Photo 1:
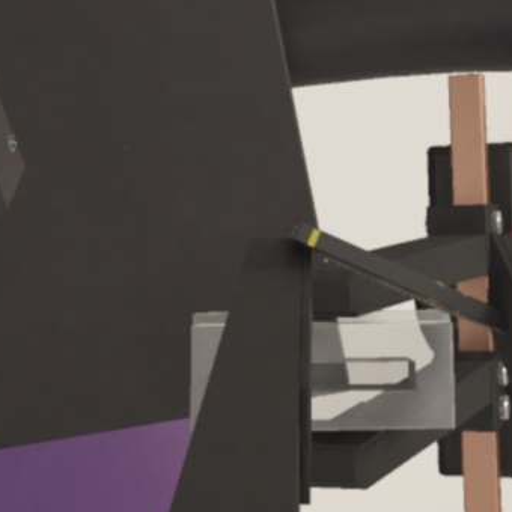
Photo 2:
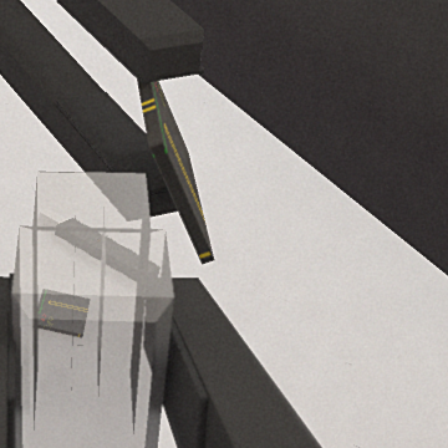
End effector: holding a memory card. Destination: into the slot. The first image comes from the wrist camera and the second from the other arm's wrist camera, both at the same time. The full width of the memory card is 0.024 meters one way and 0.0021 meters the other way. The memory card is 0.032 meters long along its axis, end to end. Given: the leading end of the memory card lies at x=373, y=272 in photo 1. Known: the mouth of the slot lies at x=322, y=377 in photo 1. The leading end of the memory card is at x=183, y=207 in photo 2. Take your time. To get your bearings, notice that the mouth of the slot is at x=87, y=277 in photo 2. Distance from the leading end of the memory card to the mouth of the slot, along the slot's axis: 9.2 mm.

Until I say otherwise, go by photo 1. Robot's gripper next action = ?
Swing the memory card's rear end 3° left and 2° toward the top of the picture, pivoting on its leading end. Twist it 24° counterclockwise, as seen from its rear end. Shift the memory card 0.7 cm left and 1.4 cm toward the bottom of the picture. Then guide it straight in.
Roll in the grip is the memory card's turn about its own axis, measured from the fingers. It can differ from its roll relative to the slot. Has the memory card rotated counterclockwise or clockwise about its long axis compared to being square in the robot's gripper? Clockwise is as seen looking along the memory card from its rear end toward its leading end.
clockwise
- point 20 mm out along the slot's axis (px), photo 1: x=323, y=388
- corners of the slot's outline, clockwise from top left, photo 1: x=229, y=364, x=415, y=361, x=416, y=390, x=229, y=393
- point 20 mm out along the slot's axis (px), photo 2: x=87, y=203
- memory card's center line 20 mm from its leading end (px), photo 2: x=168, y=136
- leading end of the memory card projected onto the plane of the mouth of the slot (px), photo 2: x=189, y=242
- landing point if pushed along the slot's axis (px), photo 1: x=370, y=273
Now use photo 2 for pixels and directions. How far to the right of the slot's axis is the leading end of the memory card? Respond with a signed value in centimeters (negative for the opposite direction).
1.5
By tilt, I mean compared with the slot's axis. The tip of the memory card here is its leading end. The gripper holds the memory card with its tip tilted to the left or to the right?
The tip is tilted to the right.
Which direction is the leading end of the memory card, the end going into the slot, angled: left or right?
right
